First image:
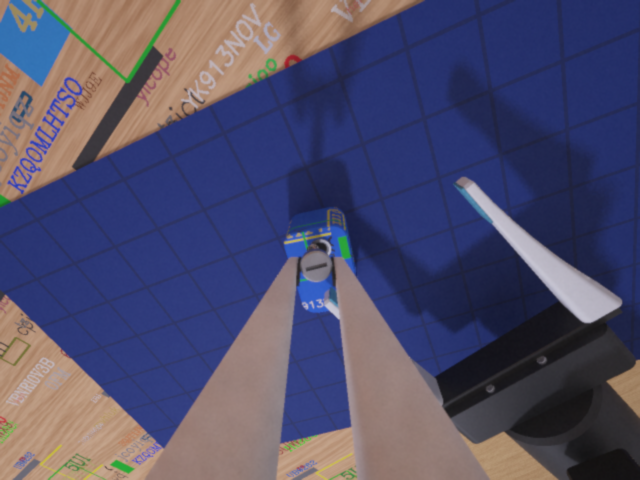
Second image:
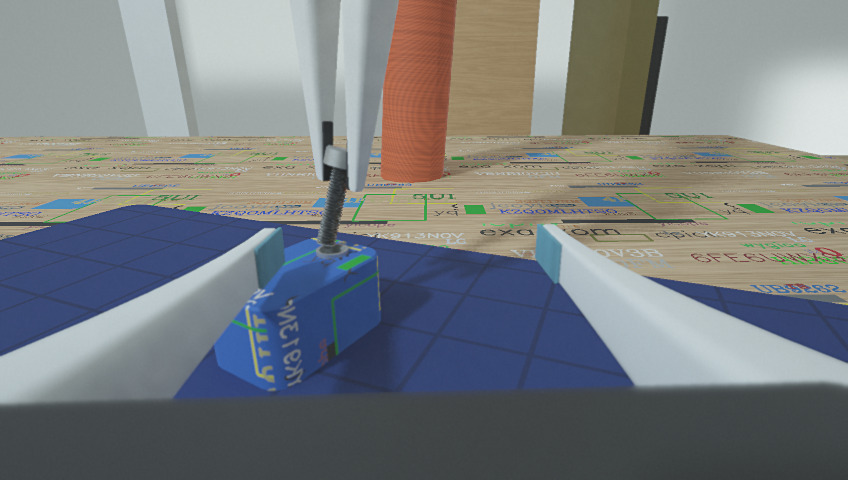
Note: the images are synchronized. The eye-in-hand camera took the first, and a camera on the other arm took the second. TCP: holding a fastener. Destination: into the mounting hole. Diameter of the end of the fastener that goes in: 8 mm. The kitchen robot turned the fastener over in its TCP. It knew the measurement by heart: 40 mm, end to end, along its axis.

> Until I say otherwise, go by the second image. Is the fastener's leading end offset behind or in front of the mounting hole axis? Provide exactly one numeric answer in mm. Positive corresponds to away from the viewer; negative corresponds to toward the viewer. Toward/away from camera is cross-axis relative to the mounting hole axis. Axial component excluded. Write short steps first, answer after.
The second image: leading end at (325, 243), mounting hole at (332, 249)
The first image: leading end at (313, 250), mounting hole at (320, 249)
Let g be the gap along the axis, d the offset away from the second image's camera, and s the offset to the right in the second image
s ≈ -2.5 mm
In the second image it looks 2.4 mm out along the axis: 0.93 g + 0.36 d = 2.4
In the first image it looks -4.2 mm across the axis (right is positive): -0.87 d + 0.49 s = -4.2
Solving: g = 1.3 mm, d = 3.4 mm
Answer: 3.4

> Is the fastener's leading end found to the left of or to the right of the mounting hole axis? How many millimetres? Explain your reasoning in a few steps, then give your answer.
Leading end at (325, 243), mounting hole at (332, 249)
Gap along the axis ≈ 1.2 mm
Pushed straight in, it lands at (325, 246)
Its miss has a component of 6.2 px to the left
Scale that way ≈ 2.49 px/mm
Offset = 6.2 / 2.49 = 2.5 mm
Answer: 2.5 mm left

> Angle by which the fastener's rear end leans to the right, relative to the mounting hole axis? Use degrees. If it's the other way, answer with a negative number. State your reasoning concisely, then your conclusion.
Leading end at (325, 243)
30 mm back along its center line: (340, 173)
If it were straight, that would be at (319, 172)
The difference has a component of 21.7 px to the right
At about 2.58 px/mm, that's 21.7 / 2.58 = 8.4 mm
Its rear end leans asin(8.4 / 30) = 16° that way, so its leading end points to the left
Answer: 16

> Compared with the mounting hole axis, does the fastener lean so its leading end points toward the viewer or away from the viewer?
toward
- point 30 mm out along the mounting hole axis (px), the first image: (318, 275)
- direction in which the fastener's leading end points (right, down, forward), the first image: [-0.06, -0.18, 0.98]
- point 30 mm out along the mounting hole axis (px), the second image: (326, 177)
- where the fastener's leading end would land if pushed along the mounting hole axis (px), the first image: (313, 249)

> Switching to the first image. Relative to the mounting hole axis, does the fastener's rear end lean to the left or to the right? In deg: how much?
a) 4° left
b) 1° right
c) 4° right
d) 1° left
c

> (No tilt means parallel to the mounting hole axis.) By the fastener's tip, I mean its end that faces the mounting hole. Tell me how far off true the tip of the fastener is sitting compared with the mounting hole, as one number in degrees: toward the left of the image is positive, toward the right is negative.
4°

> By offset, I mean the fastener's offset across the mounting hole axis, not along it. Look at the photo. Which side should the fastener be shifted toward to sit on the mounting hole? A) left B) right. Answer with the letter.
B

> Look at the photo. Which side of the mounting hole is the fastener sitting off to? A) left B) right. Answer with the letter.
A
